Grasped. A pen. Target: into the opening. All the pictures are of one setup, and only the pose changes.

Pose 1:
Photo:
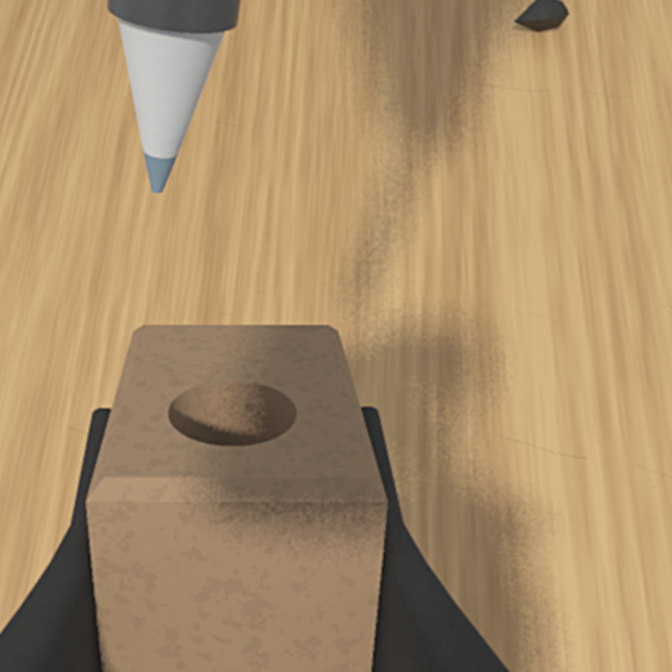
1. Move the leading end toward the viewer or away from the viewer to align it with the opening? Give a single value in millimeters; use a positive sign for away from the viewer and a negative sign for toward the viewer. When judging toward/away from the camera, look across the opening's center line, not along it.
0.8
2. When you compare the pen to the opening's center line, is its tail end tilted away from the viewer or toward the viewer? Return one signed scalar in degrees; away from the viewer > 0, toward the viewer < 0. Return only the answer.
-11
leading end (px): (157, 190)
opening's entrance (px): (232, 411)
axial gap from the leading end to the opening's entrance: 23.4 mm

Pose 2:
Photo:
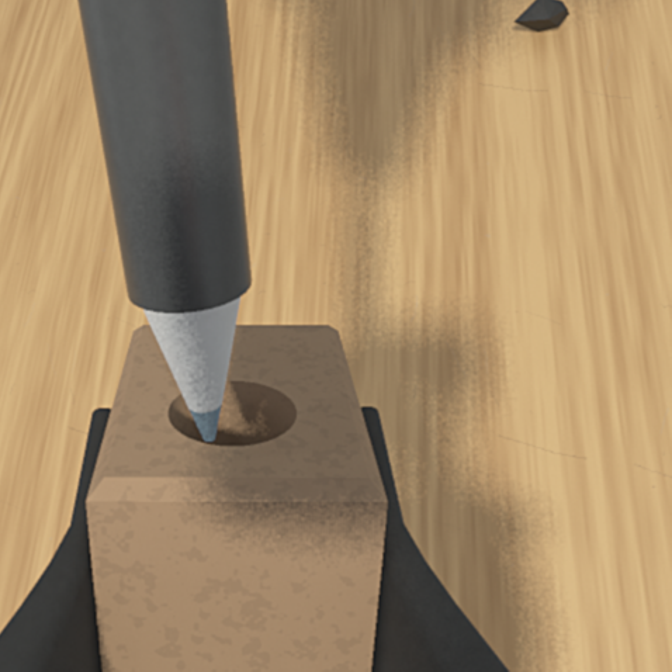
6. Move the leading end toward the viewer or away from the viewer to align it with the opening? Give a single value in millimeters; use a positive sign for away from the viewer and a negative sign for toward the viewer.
9.5
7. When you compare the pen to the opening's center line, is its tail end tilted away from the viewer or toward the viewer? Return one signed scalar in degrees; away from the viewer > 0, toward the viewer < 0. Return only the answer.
-2
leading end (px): (209, 438)
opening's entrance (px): (232, 411)
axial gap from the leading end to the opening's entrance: 2.7 mm

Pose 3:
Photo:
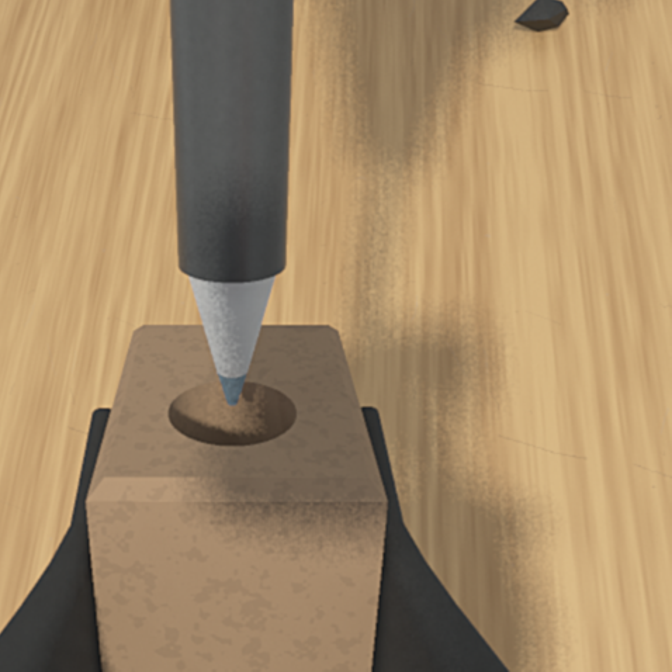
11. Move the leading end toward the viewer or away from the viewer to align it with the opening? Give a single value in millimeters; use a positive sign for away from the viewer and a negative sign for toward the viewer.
0.0
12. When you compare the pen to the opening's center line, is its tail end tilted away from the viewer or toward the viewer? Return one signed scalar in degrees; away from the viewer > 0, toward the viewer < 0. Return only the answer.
0
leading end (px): (232, 403)
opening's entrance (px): (232, 411)
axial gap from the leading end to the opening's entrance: 1.0 mm

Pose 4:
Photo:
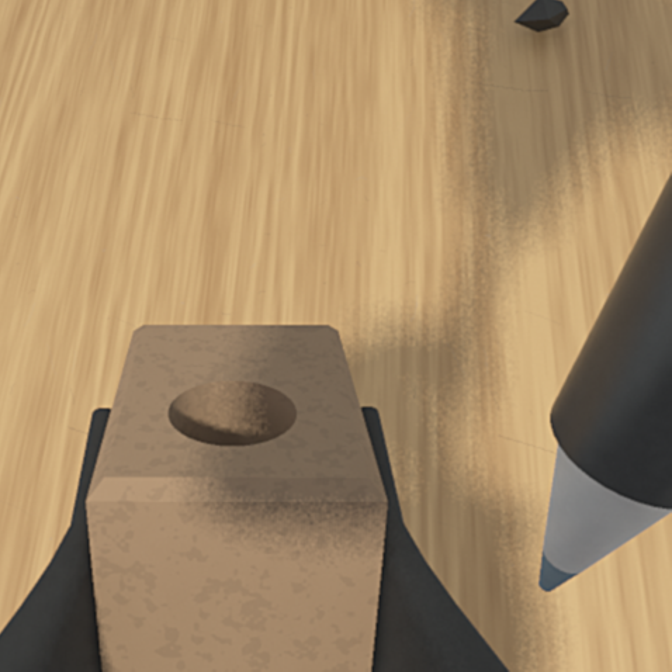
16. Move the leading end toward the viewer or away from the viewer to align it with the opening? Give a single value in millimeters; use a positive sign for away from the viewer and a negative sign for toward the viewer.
20.6
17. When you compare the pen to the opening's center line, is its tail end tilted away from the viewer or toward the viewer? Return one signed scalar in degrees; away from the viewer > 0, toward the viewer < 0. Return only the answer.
-12
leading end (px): (545, 585)
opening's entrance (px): (232, 411)
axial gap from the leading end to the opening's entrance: 0.3 mm

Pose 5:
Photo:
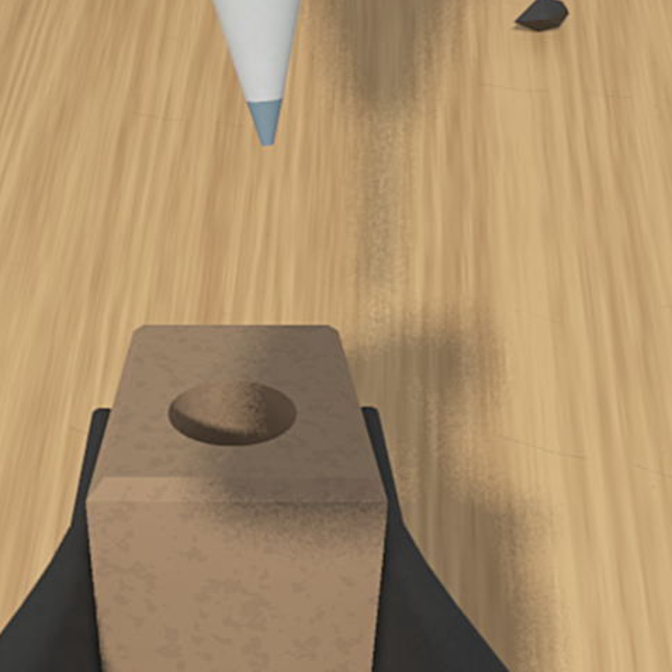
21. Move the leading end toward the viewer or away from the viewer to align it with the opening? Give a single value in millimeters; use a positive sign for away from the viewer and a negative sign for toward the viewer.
3.0
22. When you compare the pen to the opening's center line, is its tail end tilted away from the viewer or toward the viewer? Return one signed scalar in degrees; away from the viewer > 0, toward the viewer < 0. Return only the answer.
1
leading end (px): (267, 144)
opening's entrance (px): (232, 411)
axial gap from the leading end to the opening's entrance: 27.8 mm

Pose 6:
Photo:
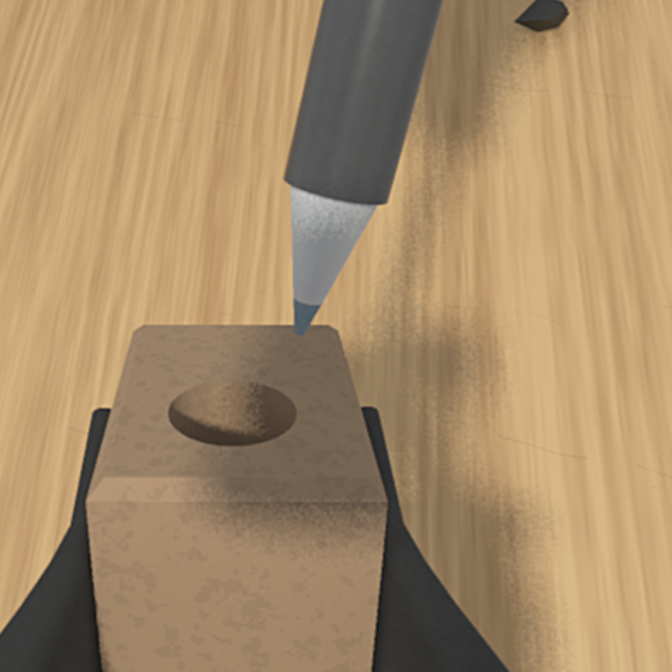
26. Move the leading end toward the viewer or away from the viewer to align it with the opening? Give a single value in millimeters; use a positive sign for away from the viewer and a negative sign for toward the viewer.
-3.5
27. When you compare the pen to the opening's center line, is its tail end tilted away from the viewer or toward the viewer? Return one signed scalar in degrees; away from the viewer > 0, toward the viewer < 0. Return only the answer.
3
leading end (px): (299, 333)
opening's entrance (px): (232, 411)
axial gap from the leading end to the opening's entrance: 7.3 mm

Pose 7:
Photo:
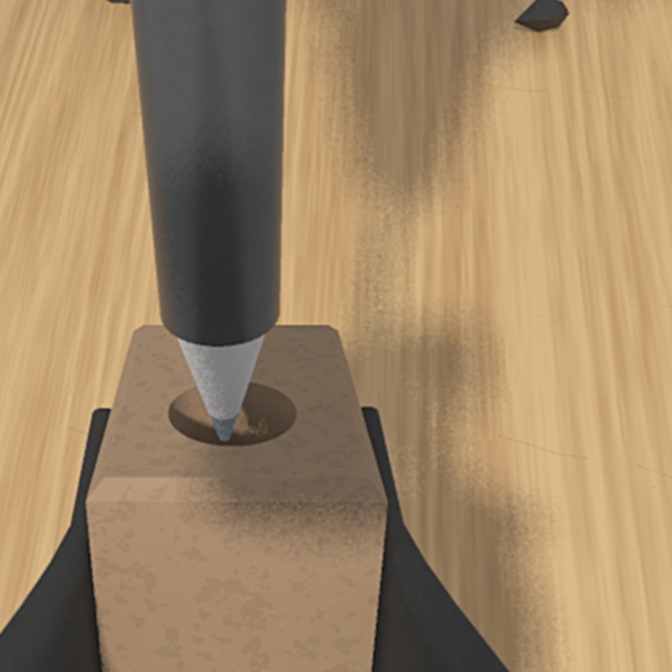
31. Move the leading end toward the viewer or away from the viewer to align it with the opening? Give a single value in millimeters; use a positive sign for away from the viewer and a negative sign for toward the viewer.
5.3
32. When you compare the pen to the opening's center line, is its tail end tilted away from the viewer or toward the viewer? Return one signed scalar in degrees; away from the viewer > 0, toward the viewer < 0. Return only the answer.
-12
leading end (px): (224, 436)
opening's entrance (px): (232, 411)
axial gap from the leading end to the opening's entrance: 0.3 mm

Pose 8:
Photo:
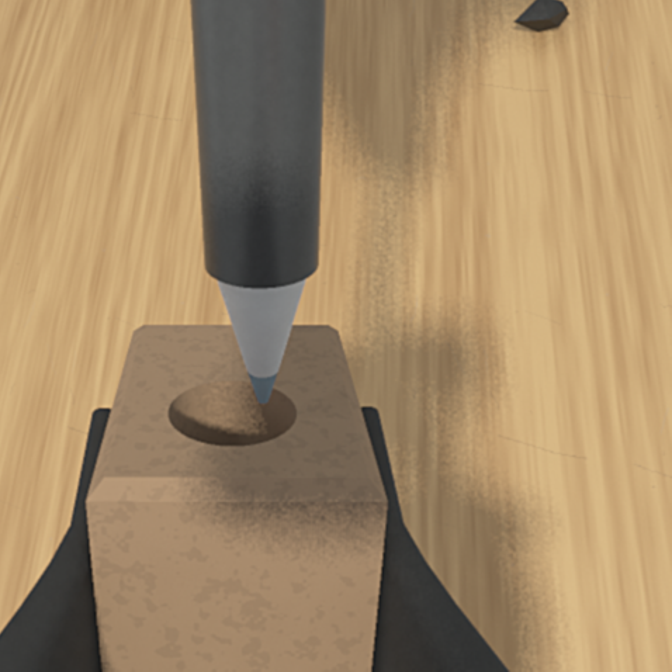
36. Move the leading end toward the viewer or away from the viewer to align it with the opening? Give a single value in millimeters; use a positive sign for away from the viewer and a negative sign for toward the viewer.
2.0
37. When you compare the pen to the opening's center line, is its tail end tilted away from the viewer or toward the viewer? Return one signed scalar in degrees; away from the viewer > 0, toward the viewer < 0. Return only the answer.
-6
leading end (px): (263, 400)
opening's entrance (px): (232, 411)
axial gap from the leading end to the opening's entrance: 2.4 mm
